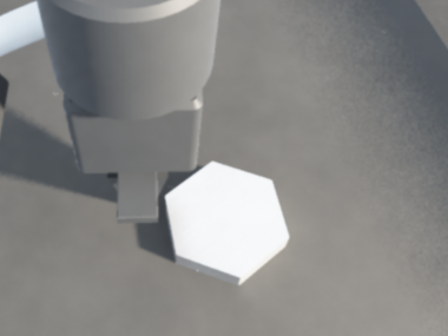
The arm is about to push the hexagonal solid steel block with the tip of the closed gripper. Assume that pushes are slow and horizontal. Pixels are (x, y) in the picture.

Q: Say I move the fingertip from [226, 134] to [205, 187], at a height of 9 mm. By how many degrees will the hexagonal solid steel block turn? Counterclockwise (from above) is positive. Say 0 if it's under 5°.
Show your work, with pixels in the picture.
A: In the picture, it goes mostly down.
The center of mass is at [224, 221].
The push's line passes left of the center of mass.
Pushing down, left of the center of mass, turns it counterclockwise.
Answer: 18
